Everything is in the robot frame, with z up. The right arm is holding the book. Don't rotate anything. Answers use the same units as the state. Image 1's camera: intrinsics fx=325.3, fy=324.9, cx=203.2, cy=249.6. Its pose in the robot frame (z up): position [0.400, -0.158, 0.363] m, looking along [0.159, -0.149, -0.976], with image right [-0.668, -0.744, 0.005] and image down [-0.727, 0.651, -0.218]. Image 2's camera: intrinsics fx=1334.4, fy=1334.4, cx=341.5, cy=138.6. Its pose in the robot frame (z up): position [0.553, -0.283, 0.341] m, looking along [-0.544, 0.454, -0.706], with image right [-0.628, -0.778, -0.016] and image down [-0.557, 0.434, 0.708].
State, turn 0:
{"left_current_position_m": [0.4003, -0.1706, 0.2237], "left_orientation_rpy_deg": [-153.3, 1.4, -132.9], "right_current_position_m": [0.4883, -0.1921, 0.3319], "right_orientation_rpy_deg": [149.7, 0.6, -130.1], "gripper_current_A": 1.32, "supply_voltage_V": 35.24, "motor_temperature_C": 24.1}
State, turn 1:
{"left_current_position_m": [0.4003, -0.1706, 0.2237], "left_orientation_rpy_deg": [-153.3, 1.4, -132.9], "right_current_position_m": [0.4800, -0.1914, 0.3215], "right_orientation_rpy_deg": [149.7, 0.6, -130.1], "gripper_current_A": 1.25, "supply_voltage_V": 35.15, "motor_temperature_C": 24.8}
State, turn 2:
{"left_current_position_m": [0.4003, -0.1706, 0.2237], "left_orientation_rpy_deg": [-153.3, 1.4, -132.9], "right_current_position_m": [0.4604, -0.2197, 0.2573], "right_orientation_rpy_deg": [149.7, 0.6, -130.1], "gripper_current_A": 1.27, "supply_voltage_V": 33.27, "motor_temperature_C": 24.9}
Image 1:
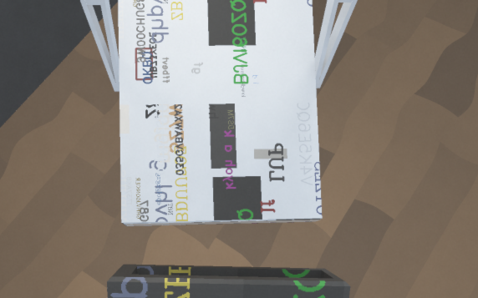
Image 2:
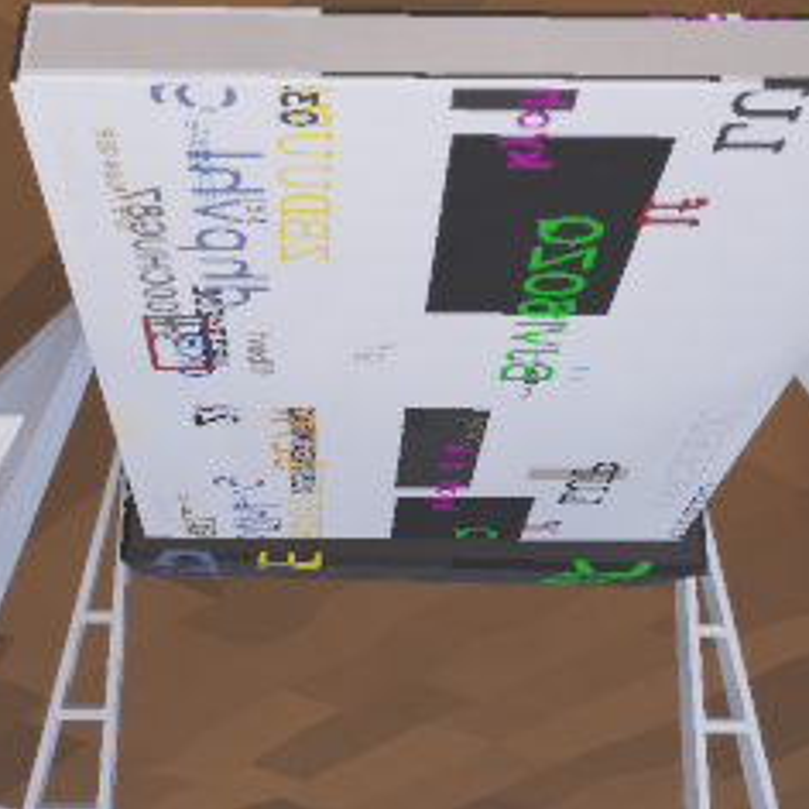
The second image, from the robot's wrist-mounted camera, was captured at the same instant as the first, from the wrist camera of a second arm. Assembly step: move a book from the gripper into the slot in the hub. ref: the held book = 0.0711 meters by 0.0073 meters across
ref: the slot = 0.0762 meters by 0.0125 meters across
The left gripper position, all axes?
[0.4003, -0.1706, 0.2237]
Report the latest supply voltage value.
33.27 V
